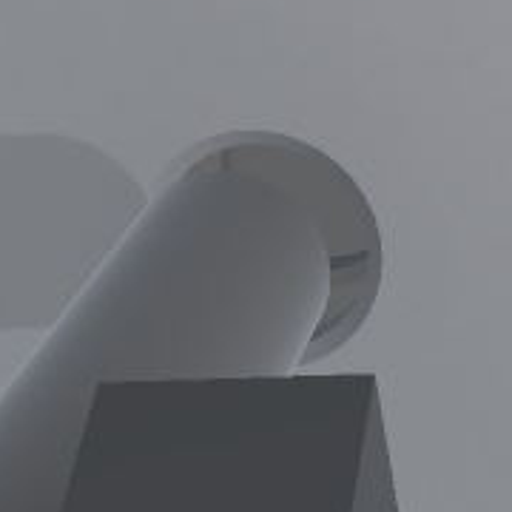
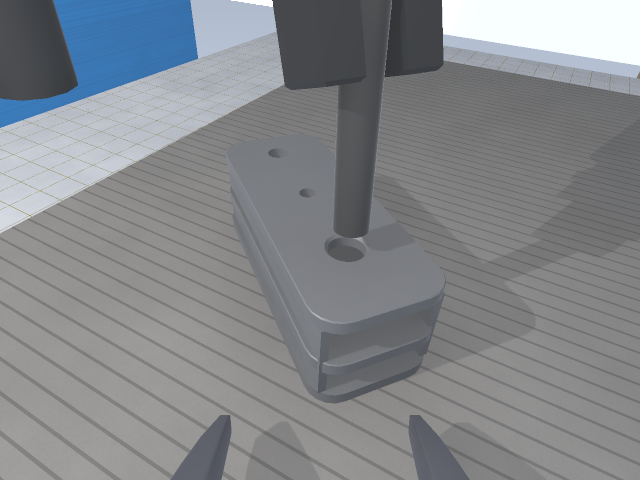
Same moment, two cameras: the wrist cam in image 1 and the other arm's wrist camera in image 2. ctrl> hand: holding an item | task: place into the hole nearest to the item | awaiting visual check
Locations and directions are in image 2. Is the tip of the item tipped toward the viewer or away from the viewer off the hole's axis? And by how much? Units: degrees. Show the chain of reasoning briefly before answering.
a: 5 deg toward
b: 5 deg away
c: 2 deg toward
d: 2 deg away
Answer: Tip at (350,227)
50 mm back along its center line: (361,66)
If it were straight, that would be at (366,69)
The difference has a component of 2.6 px away from the viewer
At about 1.21 px/mm, that's 2.6 / 1.21 = 2.1 mm
Its back end leans asin(2.1 / 50) = 2° that way, so its tip points toward the viewer
=> c
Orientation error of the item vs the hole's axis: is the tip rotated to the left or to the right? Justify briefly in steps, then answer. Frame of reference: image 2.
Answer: Tip at (350,227)
50 mm back along its center line: (361,66)
If it were straight, that would be at (366,69)
The difference has a component of 5.3 px to the left
At about 3.93 px/mm, that's 5.3 / 3.93 = 1.3 mm
Its back end leans asin(1.3 / 50) = 1° that way, so its tip points to the right
=> right
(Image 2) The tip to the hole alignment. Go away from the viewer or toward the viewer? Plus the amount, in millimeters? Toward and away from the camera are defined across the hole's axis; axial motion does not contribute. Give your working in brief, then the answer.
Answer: Image 2: tip at (350,227), hole at (346,246)
Image 1: tip at (229,269), hole at (259,252)
Let g be the gap along the axis, d the offset away from image 2's camera, and s the offset to the right in image 2
s ≈ 0.7 mm
In image 2 it looks 6.4 mm out along the axis: 0.77 g + 0.63 d = 6.4
In image 1 it looks 1.9 mm out along the axis: 0.31 g + 0.95 d + 0.11 s = 1.9
Solving: g = 9.2 mm, d = -1.1 mm
=> away, 1.1 mm
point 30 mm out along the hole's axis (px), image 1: (154,394)
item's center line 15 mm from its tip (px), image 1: (176,353)
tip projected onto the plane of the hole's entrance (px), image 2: (348,249)
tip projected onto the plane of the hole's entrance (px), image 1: (258,232)
